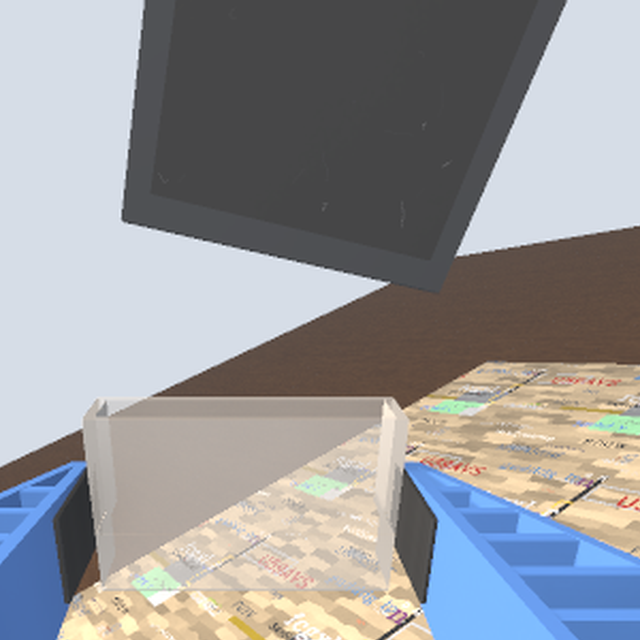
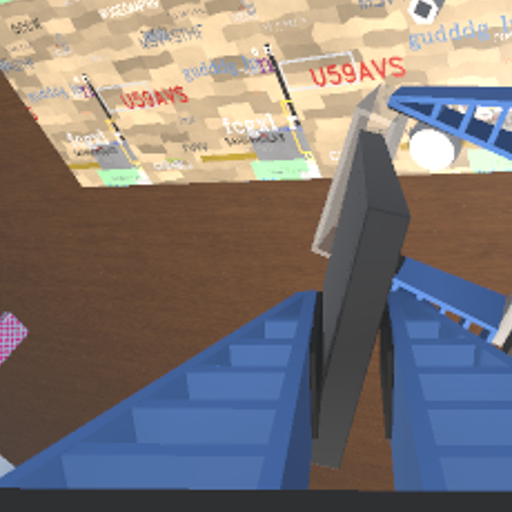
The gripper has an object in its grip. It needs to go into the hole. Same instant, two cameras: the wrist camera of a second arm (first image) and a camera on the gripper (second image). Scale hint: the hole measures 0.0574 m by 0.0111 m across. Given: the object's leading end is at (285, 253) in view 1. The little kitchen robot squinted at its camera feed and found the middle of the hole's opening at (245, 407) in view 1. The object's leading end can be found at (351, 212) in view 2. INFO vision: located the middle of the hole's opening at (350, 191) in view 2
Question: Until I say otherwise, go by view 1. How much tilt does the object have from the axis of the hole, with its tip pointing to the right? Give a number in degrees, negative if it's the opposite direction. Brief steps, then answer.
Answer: Tip at (285, 253)
30 mm back along its center line: (344, 33)
If it were straight, that would be at (291, 31)
The difference has a component of 50.7 px to the right
At about 7.05 px/mm, that's 50.7 / 7.05 = 7.2 mm
Its rear end leans asin(7.2 / 30) = 14° that way, so its tip points to the left
=> -14
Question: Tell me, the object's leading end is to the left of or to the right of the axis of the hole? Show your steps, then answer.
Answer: Tip at (285, 253), hole at (245, 407)
Gap along the axis ≈ 29.0 mm
Pushed straight in, it lands at (280, 419)
Its miss has a component of 35.7 px to the right
Scale that way ≈ 5.16 px/mm
Offset = 35.7 / 5.16 = 6.9 mm
=> right
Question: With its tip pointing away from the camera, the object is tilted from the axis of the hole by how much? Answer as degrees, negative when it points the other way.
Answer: 12
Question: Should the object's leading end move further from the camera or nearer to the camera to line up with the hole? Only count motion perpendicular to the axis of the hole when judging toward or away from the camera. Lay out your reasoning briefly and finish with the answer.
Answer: View 1: tip at (285, 253), hole at (245, 407)
View 2: tip at (351, 212), hole at (350, 191)
Let g be the gap along the axis, d the offset away from view 1's camera, and s the offset to the right in view 1
s ≈ 6.9 mm
In view 1 it looks 25.6 mm out along the axis: 0.95 g + 0.3 d - 0.01 s = 25.6
In view 2 it looks 4.7 mm across the axis (right is positive): -0.96 d - 0.27 s = 4.7
Solving: g = 29.2 mm, d = -6.8 mm
=> further
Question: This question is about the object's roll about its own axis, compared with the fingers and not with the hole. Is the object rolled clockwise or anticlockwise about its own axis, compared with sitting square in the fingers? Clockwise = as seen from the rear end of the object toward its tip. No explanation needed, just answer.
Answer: clockwise
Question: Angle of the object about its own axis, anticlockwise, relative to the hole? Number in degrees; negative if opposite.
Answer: 6
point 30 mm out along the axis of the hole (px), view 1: (245, 243)
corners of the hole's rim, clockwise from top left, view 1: (106, 399), (384, 399), (395, 416), (95, 416)
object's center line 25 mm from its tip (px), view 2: (351, 232)
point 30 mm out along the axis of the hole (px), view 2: (326, 222)
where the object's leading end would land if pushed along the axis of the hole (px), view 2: (372, 183)
